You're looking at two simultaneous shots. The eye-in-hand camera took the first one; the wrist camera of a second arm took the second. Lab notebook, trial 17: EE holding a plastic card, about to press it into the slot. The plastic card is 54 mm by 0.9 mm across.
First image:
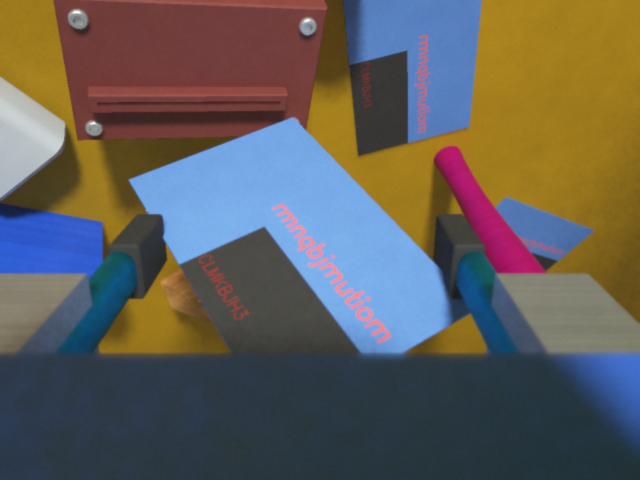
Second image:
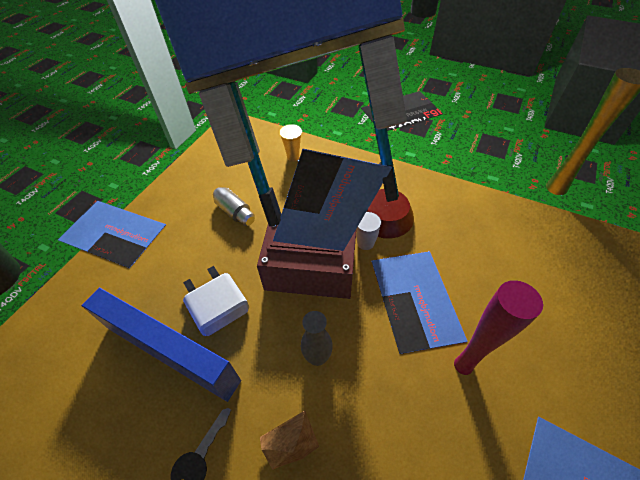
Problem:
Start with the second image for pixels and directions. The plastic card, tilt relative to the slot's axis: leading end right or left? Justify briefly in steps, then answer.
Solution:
Leading end at (308, 245)
50 mm back along its center line: (329, 200)
If it were straight, that would be at (305, 199)
The difference has a component of 24.3 px right
At about 1.57 px/mm, that's 24.3 / 1.57 = 15.5 mm
Its tail end leans asin(15.5 / 50) = 18° that way, so its leading end points left
So: Left

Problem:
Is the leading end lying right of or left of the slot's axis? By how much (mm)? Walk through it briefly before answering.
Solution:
Leading end at (308, 245), slot at (304, 248)
Gap along the axis ≈ 13.4 mm
Pushed straight in, it lands at (309, 256)
Its miss has a component of 4.9 px right
Scale that way ≈ 1.29 px/mm
Offset = 4.9 / 1.29 = 3.8 mm
So: Right, 3.8 mm

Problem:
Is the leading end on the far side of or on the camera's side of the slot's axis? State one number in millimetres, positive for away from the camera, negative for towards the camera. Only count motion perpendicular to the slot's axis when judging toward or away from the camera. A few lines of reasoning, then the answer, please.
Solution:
The second image: leading end at (308, 245), slot at (304, 248)
The first image: leading end at (215, 147), slot at (192, 103)
Let g be the gap along the axis, d the offset away from the second image's camera, and s the offset to the right in the second image
s ≈ 3.8 mm
In the second image it looks 1.8 mm out along the axis: 0.58 g + 0.81 d - 0.01 s = 1.8
In the first image it looks 13.5 mm out along the axis: 0.58 g - 0.81 d - 0.06 s = 13.5
Solving: g = 13.4 mm, d = -7.3 mm
So: -7.3

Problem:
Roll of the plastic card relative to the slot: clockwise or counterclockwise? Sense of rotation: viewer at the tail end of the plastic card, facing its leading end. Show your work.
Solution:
Across its leading end, its midline runs from (274, 241) to (341, 250)
Matched to the slot, that would run from (275, 236) to (341, 255)
So it's rolled about 10° counterclockwise
So: Counterclockwise
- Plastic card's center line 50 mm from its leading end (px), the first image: (299, 256)
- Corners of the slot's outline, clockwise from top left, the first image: (100, 102), (278, 101), (277, 105), (100, 106)
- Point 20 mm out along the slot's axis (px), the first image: (200, 145)
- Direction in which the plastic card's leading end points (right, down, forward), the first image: [-0.53, -0.64, 0.56]
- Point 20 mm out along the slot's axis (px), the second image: (302, 233)
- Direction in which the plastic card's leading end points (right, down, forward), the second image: [-0.28, 0.59, 0.75]
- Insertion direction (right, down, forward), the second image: [0.03, 0.60, 0.80]
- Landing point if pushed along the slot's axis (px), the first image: (209, 120)
